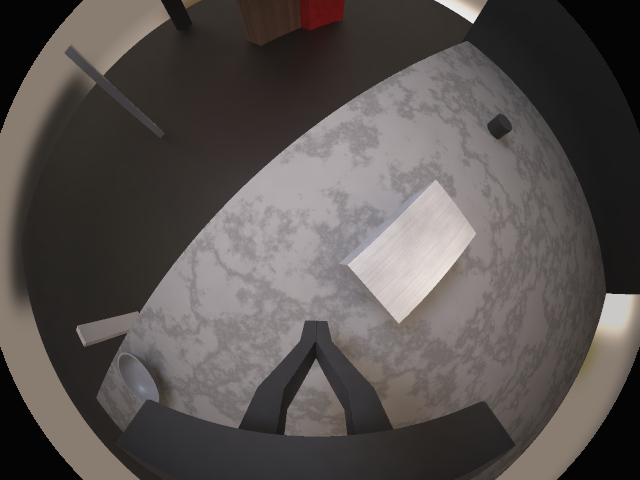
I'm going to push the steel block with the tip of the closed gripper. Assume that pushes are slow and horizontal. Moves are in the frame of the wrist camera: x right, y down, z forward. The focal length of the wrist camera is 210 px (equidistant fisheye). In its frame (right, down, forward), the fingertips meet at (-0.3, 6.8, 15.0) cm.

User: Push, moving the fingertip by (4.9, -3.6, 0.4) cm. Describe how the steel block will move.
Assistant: It slides along with almost no turn.

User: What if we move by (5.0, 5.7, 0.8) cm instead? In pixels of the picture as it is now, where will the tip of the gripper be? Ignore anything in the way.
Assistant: (371, 377)

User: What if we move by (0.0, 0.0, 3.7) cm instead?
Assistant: (316, 313)
